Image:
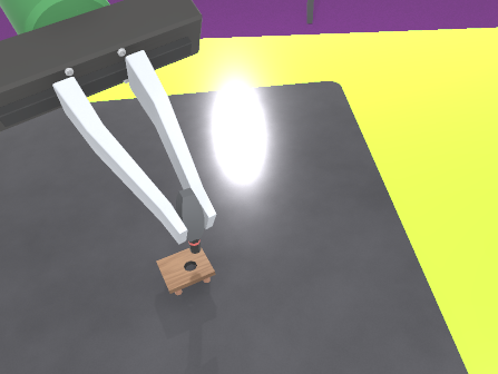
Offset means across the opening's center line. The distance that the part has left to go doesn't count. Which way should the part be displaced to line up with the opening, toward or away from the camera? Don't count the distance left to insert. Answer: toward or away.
toward
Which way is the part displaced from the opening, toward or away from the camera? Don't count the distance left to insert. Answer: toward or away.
away
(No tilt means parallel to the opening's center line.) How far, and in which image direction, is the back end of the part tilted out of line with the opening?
4° to the right
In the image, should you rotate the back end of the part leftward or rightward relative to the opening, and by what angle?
Leftward, 4°
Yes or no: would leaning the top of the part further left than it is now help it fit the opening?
yes
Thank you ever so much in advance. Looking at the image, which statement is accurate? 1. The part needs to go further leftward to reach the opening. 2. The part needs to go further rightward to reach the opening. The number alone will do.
1
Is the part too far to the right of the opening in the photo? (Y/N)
Y
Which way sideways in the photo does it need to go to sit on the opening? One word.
left
